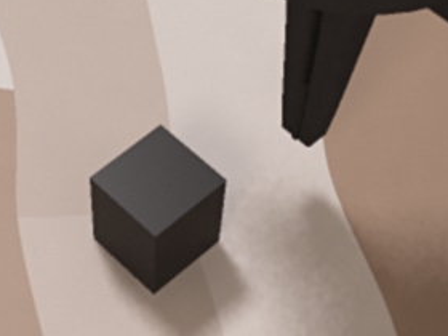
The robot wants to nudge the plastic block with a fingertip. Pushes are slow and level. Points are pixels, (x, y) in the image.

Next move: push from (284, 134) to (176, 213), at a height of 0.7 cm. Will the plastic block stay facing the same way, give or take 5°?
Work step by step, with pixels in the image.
In the image, it goes mostly left.
The center of mass is at (157, 210). Projected to the push's height, it's at (156, 228).
The push's line passes through the center of mass.
Pushing left, through the center of mass, slides it with almost no turn.
Answer: Yes.
